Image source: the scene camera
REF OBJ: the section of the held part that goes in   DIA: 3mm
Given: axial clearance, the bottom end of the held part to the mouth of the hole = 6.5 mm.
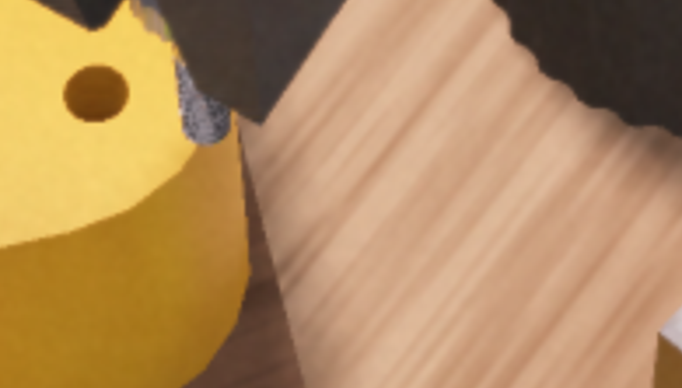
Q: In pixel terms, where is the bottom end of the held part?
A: [206, 124]
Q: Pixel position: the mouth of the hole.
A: [96, 93]
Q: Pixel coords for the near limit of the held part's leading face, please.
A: [210, 147]
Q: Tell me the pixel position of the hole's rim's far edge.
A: [92, 64]
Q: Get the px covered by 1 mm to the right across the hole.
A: 16.6
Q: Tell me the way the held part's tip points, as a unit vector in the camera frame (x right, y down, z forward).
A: [0.02, 0.54, 0.84]
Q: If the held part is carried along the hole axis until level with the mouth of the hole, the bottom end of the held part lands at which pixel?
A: [212, 176]
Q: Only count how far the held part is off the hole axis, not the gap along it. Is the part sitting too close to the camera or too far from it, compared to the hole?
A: Too close
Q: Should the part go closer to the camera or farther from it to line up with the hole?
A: Farther
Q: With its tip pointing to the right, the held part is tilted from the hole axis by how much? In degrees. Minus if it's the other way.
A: 0
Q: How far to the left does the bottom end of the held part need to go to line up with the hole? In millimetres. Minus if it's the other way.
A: 6.2
